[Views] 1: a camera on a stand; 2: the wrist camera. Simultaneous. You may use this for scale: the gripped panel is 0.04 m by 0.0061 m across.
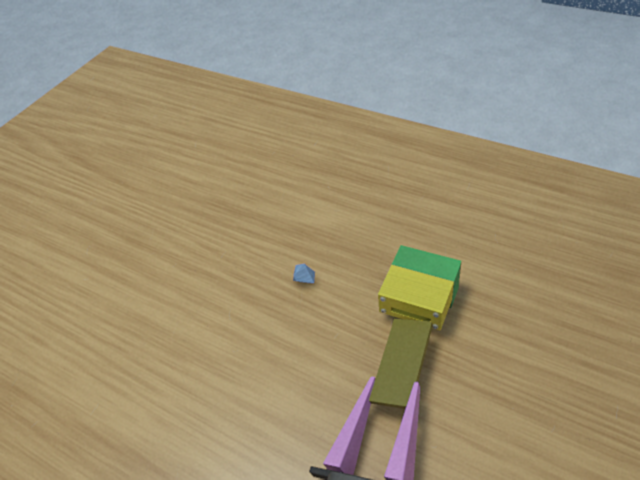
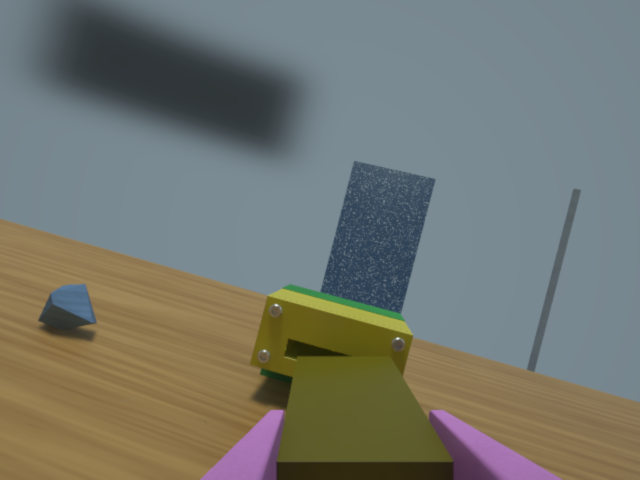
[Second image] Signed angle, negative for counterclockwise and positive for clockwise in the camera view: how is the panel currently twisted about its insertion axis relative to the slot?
-14°
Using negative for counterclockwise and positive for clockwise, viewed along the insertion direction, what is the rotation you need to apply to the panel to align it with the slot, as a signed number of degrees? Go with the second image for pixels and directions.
+14°
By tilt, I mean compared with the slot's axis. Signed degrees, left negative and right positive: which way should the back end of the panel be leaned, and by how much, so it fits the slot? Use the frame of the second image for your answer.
-5°
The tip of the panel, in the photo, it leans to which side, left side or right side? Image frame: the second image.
left
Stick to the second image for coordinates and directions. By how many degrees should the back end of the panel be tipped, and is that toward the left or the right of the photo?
5°, toward the left.
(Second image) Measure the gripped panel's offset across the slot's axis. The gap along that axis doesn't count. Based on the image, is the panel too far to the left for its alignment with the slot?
No
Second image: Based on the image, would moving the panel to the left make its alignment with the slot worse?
No
